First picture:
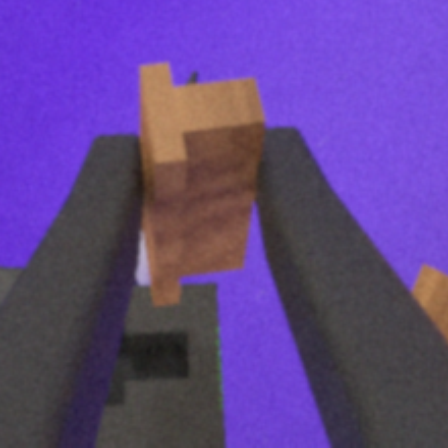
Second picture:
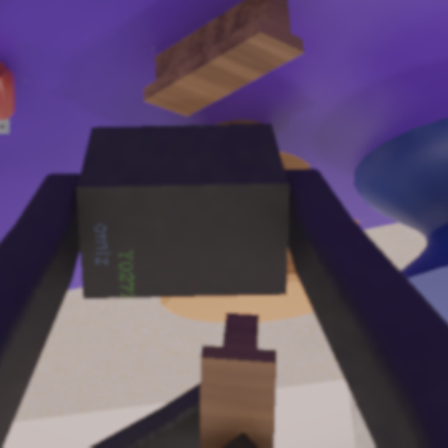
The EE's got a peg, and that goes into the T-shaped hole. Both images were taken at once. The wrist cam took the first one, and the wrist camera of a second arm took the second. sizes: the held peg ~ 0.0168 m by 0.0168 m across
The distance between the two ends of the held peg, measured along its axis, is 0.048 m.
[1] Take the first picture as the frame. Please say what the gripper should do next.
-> Tilt the peg's tail end 3.3° left, pivoting on its tip. Turn it 7.4° clockwise, as seen from its tail end. Shift the peg 11.7 mm left and 6.6 mm toward the camera. Then slide it straight in.
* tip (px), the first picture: (193, 255)
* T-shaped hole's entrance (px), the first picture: (141, 356)
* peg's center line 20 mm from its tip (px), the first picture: (197, 200)
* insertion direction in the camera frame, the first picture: [0.04, 0.66, 0.75]
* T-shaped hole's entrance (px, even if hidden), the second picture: (208, 257)
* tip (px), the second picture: (240, 336)
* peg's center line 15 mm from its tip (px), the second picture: (239, 389)
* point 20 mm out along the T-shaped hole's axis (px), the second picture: (209, 340)
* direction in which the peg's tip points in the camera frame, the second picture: [-0.01, -0.94, -0.34]
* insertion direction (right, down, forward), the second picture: [-0.02, -0.96, -0.28]
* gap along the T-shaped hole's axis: 26.8 mm
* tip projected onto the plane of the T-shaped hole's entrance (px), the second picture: (240, 230)
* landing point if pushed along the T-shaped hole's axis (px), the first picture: (197, 316)
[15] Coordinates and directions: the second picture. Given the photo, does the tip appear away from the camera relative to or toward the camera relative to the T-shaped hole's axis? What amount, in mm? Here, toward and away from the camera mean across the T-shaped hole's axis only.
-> away, 11.5 mm
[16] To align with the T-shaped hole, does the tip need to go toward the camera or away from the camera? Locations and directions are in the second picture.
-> toward
